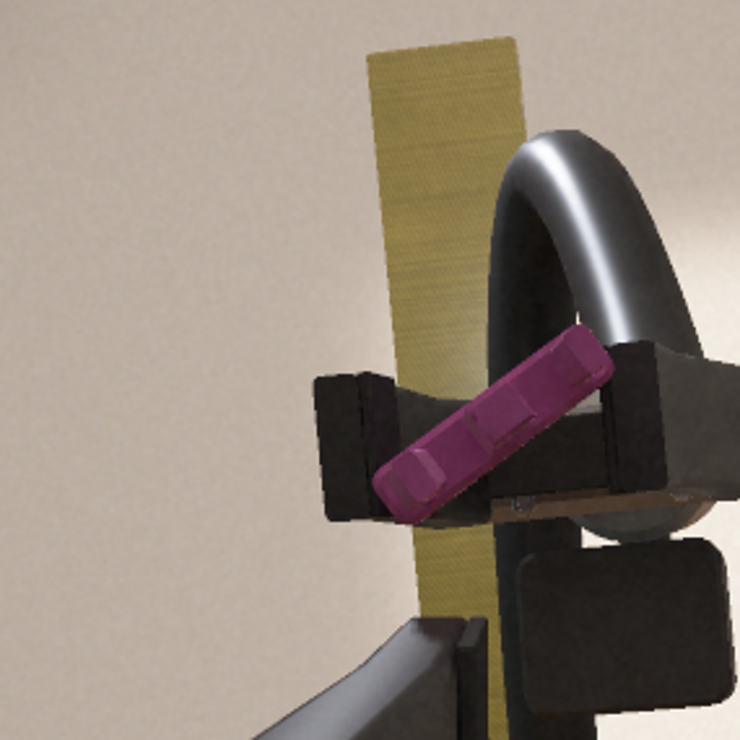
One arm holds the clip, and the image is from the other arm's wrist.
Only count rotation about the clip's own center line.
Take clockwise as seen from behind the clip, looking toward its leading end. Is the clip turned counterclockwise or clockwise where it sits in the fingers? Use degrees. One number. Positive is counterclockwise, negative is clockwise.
-31
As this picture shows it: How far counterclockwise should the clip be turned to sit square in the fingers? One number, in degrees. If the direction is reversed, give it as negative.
-31
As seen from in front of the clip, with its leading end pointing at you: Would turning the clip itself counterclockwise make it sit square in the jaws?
No
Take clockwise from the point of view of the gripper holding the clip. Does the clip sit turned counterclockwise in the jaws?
No
